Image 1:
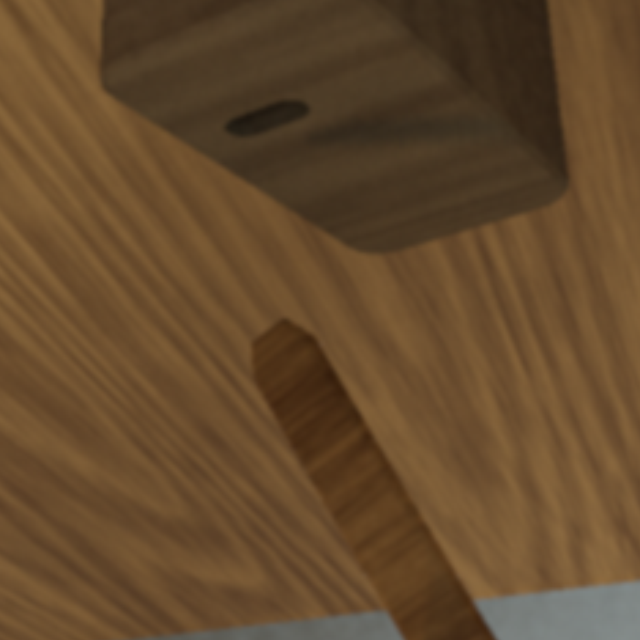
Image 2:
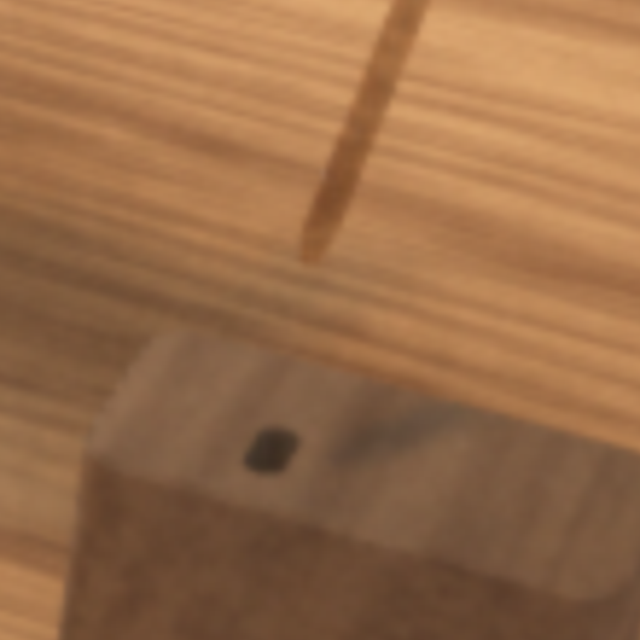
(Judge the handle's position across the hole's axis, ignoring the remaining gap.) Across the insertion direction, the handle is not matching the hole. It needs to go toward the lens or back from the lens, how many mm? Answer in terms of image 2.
Back from the lens, 1.9 mm.
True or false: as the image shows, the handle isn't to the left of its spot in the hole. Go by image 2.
True
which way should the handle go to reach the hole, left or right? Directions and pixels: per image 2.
left
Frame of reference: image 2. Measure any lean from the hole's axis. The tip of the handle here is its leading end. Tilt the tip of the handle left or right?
Right
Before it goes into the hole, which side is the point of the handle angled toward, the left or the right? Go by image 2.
It's angled toward the left.
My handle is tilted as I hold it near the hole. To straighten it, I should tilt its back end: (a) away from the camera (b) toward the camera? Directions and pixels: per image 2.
b
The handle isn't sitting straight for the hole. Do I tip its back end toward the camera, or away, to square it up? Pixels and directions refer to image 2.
Toward
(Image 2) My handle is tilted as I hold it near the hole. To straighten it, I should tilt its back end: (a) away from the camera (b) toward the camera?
b
